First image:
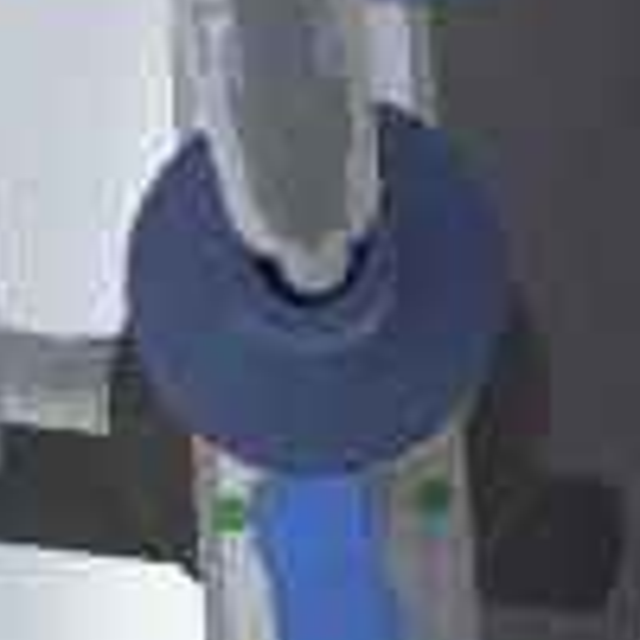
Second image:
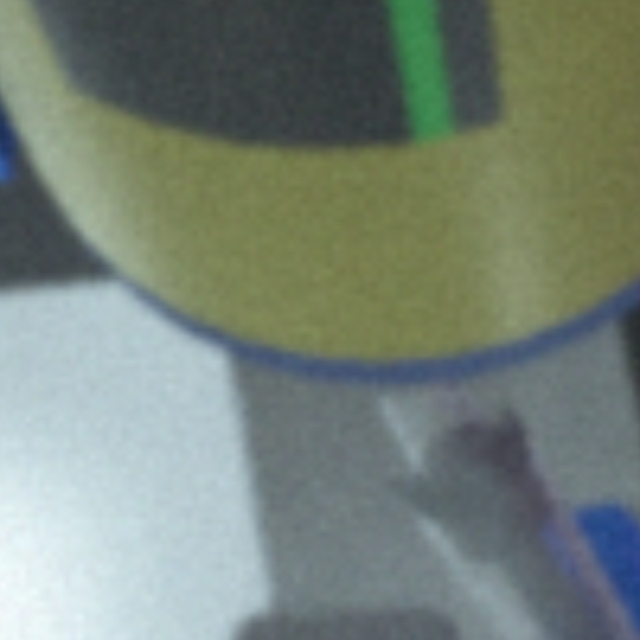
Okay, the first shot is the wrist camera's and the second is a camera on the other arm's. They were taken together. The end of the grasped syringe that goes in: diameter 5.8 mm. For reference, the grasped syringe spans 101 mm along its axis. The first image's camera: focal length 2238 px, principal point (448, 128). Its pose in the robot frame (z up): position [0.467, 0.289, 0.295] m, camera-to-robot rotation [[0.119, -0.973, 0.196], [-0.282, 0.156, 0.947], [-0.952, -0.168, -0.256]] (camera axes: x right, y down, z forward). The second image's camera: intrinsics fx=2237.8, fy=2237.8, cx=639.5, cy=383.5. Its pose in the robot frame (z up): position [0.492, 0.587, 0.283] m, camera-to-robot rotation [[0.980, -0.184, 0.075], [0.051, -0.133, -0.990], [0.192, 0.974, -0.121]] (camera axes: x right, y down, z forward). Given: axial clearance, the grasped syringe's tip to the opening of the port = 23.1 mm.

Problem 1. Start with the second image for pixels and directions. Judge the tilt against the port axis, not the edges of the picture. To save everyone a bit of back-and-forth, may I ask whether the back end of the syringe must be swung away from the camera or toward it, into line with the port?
Away
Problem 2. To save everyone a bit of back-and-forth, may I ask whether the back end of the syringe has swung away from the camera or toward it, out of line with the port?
Toward
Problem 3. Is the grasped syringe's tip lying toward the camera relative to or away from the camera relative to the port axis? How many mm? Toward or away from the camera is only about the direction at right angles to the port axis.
Away, 2 mm
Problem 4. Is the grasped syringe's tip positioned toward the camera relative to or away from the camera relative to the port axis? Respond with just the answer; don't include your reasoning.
Away
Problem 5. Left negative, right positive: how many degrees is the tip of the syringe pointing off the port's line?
-8°
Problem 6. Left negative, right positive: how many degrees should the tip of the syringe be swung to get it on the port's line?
8°
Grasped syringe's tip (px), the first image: (314, 261)
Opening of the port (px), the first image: (310, 250)
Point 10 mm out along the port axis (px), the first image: (306, 232)
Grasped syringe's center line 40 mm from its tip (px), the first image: (278, 54)
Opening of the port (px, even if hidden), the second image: (436, 215)
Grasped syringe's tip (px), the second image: (402, 366)
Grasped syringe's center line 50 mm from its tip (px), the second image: (550, 598)
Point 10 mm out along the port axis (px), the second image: (450, 292)
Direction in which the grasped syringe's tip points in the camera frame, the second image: [-0.15, -0.38, -0.91]
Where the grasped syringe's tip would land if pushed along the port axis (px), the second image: (360, 202)
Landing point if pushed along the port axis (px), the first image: (323, 299)
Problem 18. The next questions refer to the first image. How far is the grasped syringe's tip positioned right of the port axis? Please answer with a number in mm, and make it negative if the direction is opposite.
+1
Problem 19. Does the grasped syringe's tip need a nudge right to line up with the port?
No
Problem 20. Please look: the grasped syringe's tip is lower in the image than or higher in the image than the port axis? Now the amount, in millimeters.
Lower, 4 mm
